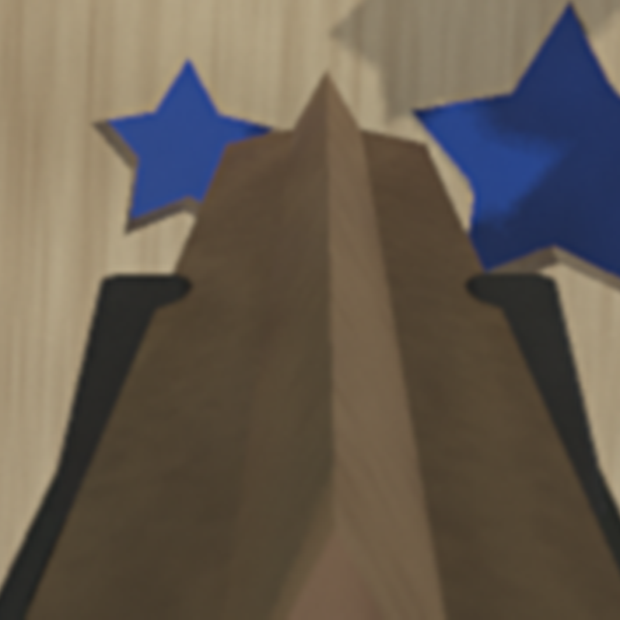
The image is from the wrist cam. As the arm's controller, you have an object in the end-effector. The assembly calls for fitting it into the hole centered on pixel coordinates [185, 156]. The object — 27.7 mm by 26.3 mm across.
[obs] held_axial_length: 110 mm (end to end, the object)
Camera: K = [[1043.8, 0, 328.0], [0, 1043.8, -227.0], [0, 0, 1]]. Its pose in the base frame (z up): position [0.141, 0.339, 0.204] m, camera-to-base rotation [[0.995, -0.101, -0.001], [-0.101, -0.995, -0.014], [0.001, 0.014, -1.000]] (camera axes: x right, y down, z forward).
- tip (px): (326, 177)
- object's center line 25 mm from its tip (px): (327, 231)
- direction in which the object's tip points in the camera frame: [0.00, 0.13, 0.99]
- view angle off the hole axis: 22 degrees
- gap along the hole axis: 10 mm
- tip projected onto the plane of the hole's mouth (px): (326, 149)
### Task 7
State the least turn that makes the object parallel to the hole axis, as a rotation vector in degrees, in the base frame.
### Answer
[8, -1, 0]
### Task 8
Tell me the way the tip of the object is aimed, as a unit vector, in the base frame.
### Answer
[-0.02, -0.15, -0.99]
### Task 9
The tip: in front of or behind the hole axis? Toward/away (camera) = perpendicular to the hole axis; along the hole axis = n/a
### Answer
in front
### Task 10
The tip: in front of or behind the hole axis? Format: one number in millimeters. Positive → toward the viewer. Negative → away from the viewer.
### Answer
5
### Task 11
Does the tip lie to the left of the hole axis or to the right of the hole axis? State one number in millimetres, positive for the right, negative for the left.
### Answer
20
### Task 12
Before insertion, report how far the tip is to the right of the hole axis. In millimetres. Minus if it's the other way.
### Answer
20
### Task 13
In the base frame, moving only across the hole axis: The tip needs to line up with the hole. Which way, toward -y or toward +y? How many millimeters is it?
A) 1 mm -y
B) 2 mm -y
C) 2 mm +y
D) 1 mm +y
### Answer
D
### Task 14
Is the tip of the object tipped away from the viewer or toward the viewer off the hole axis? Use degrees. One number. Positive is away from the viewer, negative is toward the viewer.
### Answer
8
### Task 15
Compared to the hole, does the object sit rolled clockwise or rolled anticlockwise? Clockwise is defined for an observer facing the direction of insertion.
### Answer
anticlockwise
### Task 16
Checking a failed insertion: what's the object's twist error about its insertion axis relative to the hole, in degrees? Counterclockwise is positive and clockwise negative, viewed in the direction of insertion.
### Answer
2°
